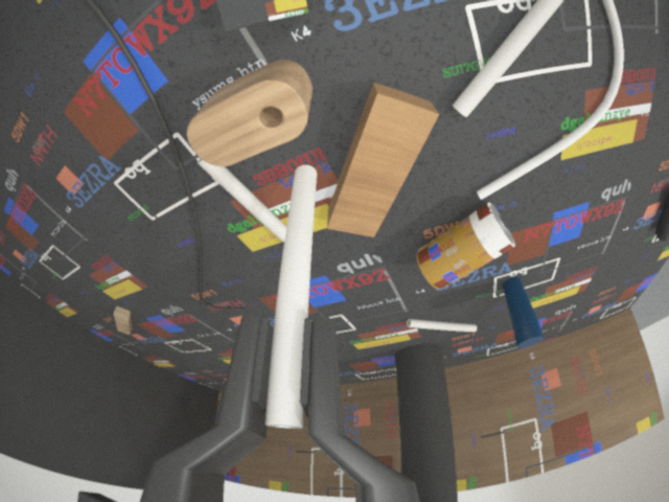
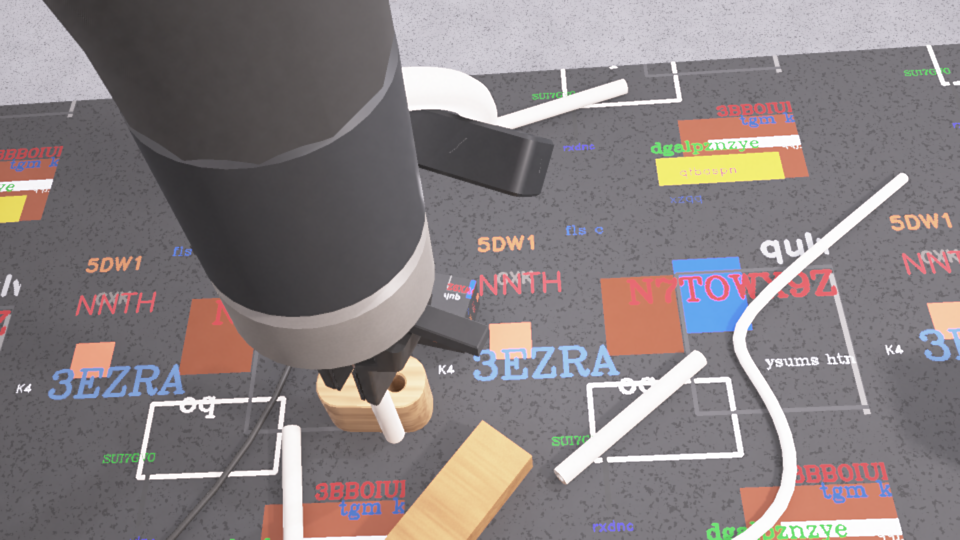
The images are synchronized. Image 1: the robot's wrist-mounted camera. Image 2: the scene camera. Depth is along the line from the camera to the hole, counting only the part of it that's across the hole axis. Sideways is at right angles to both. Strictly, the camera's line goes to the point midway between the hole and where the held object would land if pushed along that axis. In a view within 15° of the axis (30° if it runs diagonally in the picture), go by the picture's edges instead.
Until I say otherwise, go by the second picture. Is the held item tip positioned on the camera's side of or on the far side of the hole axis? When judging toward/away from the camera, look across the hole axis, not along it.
camera's side
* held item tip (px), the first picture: (305, 173)
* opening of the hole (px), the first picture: (270, 118)
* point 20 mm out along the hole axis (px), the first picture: (260, 144)
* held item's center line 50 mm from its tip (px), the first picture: (295, 274)
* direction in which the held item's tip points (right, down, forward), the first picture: [0.00, -0.78, 0.63]
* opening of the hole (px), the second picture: (395, 382)
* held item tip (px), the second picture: (394, 433)
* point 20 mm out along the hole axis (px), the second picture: (388, 364)
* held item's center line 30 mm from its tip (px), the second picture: (383, 407)
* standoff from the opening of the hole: 4.0 mm
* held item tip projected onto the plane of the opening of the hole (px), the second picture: (395, 437)
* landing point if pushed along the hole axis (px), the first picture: (306, 168)
